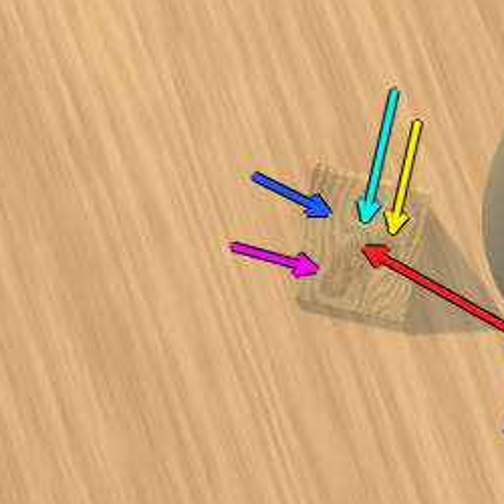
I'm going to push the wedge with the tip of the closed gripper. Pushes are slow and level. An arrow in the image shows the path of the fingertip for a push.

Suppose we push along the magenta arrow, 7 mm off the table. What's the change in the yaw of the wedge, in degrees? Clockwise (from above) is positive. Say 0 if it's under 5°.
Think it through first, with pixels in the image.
The push goes from [233, 246] to [313, 268].
In the image, it goes mostly right.
The center of mass is at [364, 231].
The push's line passes below the center of mass.
Pushing right, below the center of mass, turns it counterclockwise.
Answer: -11
